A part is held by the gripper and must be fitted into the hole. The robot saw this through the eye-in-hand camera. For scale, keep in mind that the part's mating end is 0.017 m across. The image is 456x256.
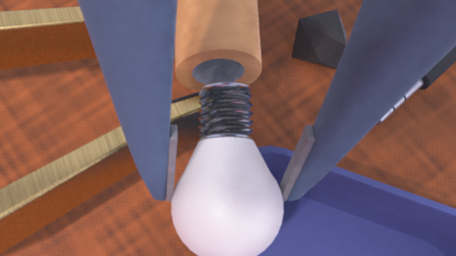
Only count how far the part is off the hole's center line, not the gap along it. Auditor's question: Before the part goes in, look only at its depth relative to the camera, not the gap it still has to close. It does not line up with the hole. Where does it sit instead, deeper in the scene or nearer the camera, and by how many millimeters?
Nearer the camera, 12.8 mm
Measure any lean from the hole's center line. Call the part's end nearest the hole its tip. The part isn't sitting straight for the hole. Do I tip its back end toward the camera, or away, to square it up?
Toward
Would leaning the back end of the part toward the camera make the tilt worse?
No
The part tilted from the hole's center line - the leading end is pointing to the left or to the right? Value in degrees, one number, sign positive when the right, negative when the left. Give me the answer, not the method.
2
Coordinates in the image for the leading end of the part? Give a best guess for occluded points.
[225, 88]
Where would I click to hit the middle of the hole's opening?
[218, 72]
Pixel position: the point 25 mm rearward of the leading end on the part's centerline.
[226, 167]
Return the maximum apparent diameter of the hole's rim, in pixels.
53
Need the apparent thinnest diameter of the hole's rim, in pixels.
26
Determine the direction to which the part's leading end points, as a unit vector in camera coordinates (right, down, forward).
[0.00, -1.00, 0.10]
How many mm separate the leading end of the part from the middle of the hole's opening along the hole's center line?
13.2 mm
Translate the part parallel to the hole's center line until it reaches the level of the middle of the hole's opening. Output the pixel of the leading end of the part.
[223, 51]
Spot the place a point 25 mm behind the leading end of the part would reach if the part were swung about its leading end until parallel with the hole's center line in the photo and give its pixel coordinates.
[228, 163]
